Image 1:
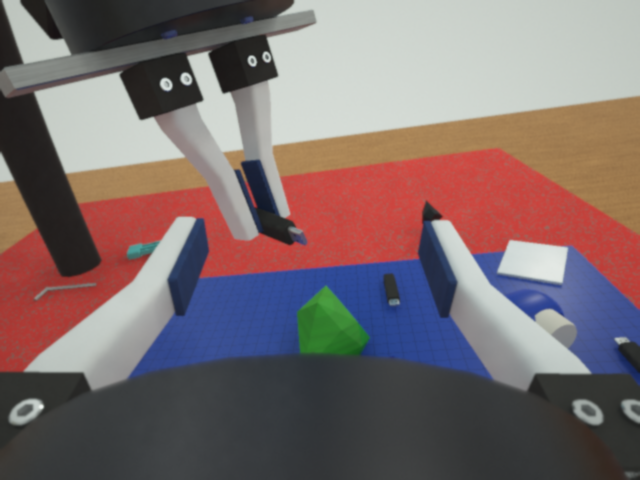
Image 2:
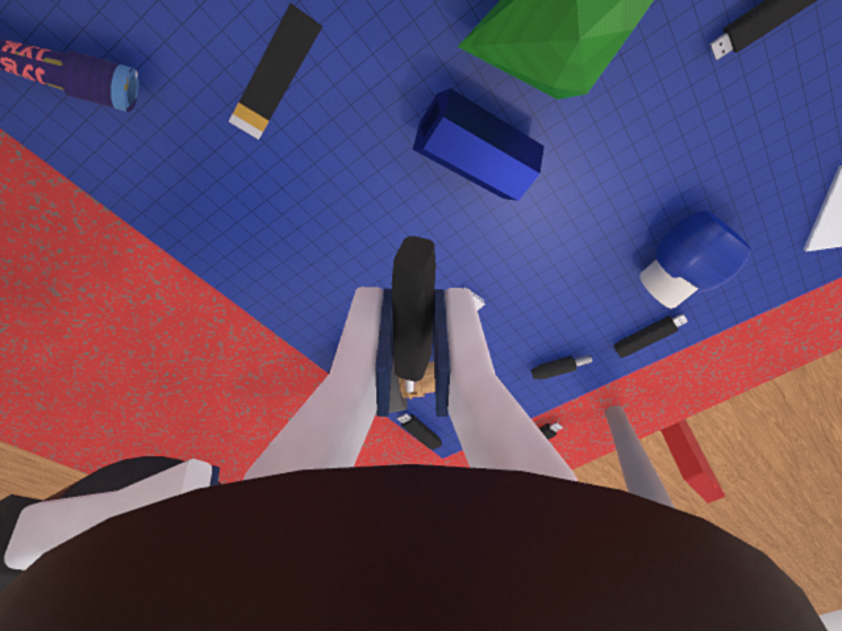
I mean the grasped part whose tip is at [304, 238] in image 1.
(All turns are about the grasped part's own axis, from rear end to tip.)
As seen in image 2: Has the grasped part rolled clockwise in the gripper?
yes

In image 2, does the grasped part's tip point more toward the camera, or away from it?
away

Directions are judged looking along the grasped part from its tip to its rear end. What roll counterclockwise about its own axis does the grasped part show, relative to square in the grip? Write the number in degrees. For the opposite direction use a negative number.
17.1
